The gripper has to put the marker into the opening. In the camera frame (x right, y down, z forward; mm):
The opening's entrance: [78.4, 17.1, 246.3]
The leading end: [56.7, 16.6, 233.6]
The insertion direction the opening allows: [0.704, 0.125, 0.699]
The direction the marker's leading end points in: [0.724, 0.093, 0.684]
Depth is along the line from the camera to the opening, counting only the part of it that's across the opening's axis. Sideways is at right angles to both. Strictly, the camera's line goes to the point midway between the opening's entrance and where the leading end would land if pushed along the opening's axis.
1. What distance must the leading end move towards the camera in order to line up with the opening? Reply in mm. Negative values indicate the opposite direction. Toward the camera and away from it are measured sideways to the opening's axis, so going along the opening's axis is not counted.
+6.0
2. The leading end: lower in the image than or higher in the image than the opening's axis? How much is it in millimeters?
Lower, 3.0 mm
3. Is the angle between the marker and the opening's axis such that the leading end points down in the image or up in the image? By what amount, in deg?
Up, 1.9°
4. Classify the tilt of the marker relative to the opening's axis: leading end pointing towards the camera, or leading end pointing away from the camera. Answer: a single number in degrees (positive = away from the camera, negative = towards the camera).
-1.3
